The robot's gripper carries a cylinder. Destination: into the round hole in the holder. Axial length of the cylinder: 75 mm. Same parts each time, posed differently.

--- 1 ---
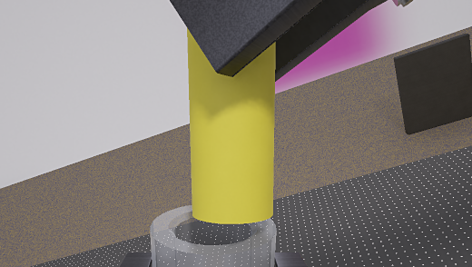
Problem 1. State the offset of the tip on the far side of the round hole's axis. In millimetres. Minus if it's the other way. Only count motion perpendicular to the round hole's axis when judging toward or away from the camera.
-2.8
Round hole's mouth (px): (213, 225)

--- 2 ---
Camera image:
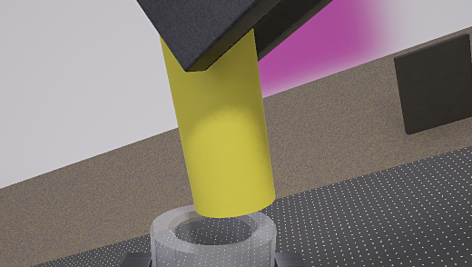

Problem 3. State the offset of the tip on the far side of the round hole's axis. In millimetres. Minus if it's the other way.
-2.5
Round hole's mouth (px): (213, 225)

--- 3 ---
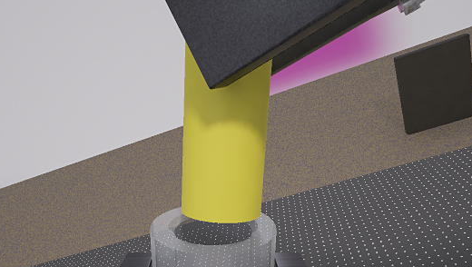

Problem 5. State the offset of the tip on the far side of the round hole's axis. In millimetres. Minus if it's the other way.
-1.1
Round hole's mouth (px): (213, 225)

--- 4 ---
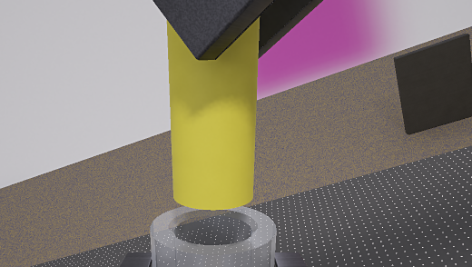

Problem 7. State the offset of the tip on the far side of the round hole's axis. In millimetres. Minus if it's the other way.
0.0
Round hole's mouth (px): (213, 225)

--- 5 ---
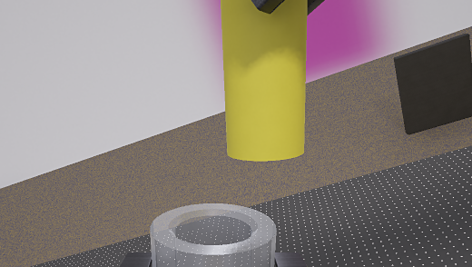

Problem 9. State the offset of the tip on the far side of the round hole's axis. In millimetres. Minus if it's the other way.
11.2
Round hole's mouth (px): (213, 225)

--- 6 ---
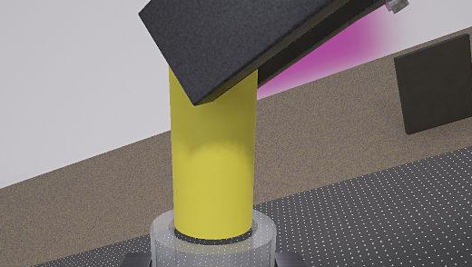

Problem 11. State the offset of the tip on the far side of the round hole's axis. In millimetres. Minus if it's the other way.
0.0
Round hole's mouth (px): (213, 225)

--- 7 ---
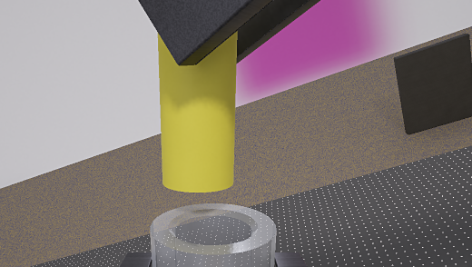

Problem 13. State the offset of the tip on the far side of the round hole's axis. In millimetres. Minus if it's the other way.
15.7
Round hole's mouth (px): (213, 225)

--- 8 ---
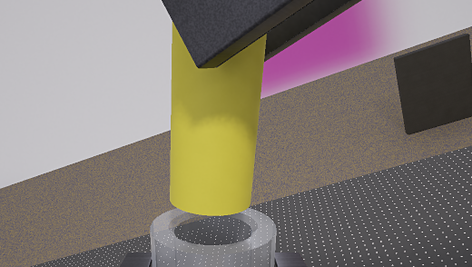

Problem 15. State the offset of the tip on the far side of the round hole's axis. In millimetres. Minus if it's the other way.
-2.1
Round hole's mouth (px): (213, 225)
